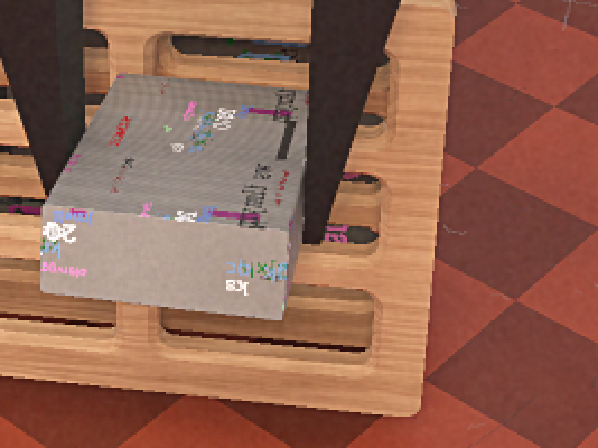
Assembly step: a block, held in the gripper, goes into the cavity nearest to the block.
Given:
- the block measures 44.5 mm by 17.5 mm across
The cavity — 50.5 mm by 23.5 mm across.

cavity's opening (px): (269, 92)
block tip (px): (218, 120)
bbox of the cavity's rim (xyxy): [151, 38, 391, 145]
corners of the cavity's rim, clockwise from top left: (151, 38), (391, 54), (385, 145), (153, 127)
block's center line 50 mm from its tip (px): (182, 211)
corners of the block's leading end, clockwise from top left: (117, 72), (325, 91), (320, 168), (115, 148)
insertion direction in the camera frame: [0.19, -0.56, 0.81]
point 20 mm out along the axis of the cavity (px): (259, 147)
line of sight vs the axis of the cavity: 35°
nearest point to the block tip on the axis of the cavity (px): (266, 108)
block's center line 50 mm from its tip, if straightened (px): (188, 271)
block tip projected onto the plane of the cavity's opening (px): (221, 103)
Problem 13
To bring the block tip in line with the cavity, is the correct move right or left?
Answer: right
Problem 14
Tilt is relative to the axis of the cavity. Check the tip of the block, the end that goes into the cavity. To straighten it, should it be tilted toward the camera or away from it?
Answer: Toward the camera
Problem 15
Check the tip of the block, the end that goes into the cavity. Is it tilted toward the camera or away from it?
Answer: Away from it
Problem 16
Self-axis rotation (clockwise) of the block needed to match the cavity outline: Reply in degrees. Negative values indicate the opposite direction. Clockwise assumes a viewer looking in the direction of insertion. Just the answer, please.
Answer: 0
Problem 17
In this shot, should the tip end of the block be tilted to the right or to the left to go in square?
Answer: It should be tilted to the left.
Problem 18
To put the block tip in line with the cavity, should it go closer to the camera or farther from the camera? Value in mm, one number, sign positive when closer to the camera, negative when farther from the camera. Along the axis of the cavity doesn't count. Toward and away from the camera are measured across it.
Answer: 5
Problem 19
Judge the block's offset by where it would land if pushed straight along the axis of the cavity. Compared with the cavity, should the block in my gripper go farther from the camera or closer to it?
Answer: It should go closer to the camera.
